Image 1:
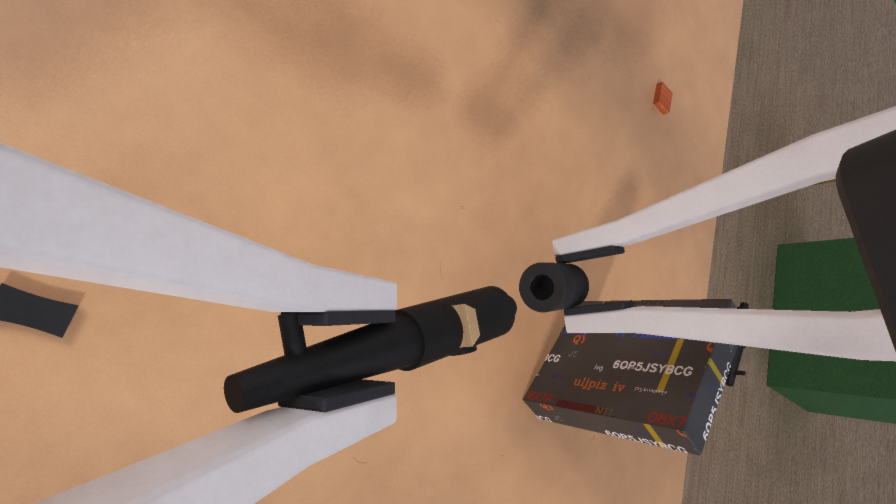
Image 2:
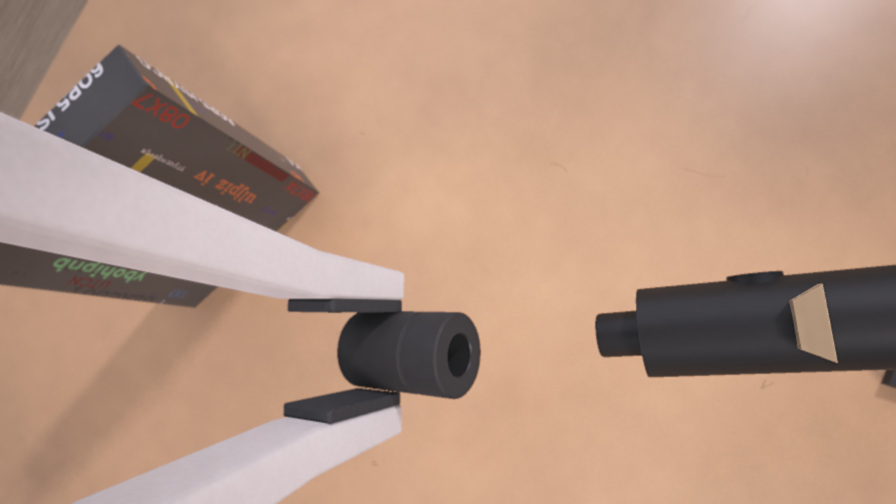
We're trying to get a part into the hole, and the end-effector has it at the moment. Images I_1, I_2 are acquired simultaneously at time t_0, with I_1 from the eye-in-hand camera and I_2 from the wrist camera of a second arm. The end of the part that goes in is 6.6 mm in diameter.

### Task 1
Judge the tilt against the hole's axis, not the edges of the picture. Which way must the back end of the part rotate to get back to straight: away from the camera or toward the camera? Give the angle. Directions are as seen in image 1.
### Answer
Toward the camera, 7°
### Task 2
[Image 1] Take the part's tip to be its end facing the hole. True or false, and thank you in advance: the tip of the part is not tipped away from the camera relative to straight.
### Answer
True
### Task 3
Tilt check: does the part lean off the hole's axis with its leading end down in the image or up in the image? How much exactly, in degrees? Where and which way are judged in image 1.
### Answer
Up, 6 deg
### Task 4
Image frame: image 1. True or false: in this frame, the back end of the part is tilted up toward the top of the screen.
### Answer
False
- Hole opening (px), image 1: (541, 287)
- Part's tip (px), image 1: (506, 306)
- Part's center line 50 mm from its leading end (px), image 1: (361, 353)
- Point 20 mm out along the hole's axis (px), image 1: (513, 289)
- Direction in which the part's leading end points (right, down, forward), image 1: [0.62, -0.09, 0.78]
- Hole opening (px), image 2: (460, 355)
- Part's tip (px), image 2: (599, 335)
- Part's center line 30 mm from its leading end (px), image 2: (843, 319)
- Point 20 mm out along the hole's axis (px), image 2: (568, 363)
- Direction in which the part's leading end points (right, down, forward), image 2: [-0.89, 0.14, 0.44]
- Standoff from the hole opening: 0.025 m
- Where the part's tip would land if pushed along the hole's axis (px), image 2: (461, 329)
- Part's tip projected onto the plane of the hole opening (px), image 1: (542, 302)
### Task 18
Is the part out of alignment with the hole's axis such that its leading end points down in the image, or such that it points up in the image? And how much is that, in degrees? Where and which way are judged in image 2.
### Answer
Down, 6 deg
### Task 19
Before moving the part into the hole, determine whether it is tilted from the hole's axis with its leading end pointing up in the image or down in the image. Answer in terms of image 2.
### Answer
Down
